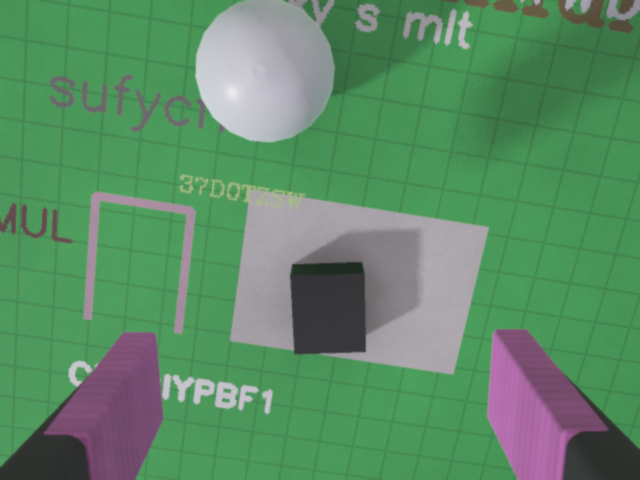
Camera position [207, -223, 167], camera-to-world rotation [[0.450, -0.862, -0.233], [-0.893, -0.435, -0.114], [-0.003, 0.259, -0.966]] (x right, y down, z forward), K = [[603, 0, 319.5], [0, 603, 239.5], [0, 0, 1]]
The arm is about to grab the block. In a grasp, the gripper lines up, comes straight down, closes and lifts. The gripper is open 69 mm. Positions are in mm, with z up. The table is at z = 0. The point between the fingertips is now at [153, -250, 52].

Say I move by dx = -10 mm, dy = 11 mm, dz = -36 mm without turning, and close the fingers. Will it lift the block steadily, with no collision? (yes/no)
no

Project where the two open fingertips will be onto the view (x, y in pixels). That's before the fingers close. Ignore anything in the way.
[141, 326] and [397, 324]
